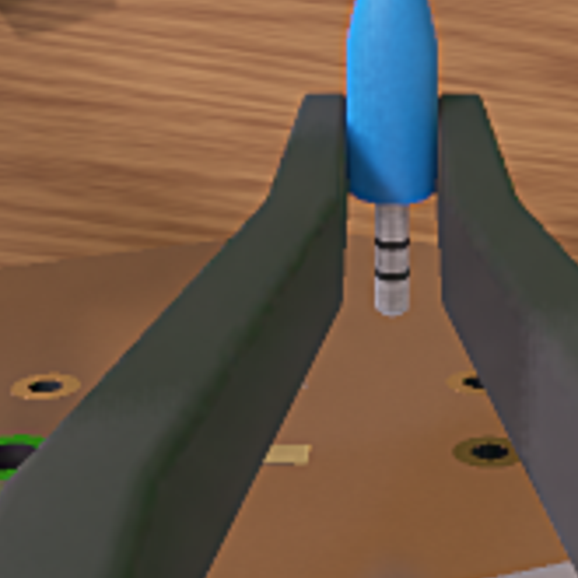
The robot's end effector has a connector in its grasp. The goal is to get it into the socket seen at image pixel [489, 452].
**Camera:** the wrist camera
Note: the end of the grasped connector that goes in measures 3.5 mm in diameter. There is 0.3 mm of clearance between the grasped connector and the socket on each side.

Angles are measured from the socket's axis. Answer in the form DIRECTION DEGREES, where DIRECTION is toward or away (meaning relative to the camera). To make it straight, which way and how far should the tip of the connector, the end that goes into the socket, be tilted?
toward 7
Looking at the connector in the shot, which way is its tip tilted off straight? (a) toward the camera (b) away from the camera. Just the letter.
b
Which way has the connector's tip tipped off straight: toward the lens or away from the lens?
Away from the lens, by 7°.
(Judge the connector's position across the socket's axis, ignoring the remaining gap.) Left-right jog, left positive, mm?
-10.3 mm
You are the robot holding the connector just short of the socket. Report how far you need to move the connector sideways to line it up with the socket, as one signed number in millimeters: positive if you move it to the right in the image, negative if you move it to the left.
+10.3 mm
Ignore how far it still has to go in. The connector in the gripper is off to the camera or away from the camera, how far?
Away from the camera, 1.8 mm.
